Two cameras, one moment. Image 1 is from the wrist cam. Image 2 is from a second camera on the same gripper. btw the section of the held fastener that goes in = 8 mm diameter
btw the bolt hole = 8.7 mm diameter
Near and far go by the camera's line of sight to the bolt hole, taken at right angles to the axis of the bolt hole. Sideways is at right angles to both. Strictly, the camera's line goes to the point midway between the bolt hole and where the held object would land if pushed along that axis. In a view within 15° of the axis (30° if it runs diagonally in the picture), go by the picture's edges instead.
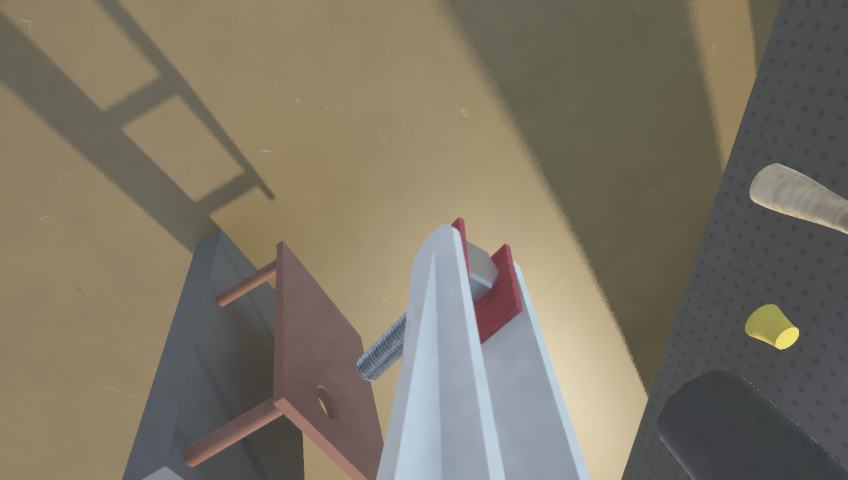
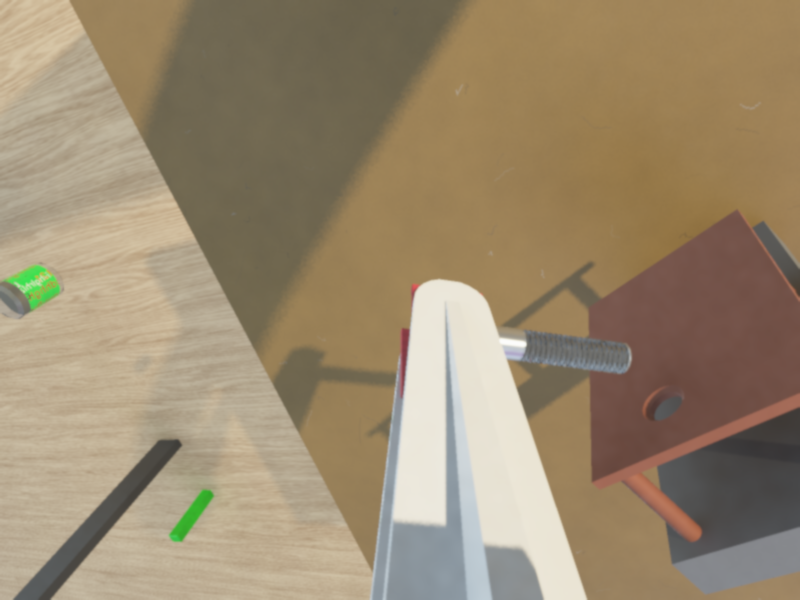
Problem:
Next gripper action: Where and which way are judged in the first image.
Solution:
Tilt the held fastener's back end 9.4° toward the bottom of the picture and 33.0° further from the camera, pivoting on its leading end. Move the held fastener 2.6 mm toward the bottom of the picture and 2.6 mm nearer to the camera. Then guide it straight in.
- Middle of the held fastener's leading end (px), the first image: (367, 369)
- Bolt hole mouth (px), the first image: (328, 403)
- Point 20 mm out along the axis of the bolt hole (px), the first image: (388, 367)
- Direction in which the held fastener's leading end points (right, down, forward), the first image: [-0.57, 0.63, 0.52]
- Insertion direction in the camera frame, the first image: [-0.86, 0.51, 0.03]
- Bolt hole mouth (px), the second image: (662, 402)
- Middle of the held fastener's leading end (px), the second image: (623, 358)
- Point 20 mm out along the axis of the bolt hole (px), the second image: (607, 350)
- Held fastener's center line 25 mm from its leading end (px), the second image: (526, 345)
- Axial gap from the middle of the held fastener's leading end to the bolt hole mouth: 13.7 mm
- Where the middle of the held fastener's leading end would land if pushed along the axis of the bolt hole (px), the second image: (659, 393)
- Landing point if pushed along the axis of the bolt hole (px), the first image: (326, 393)
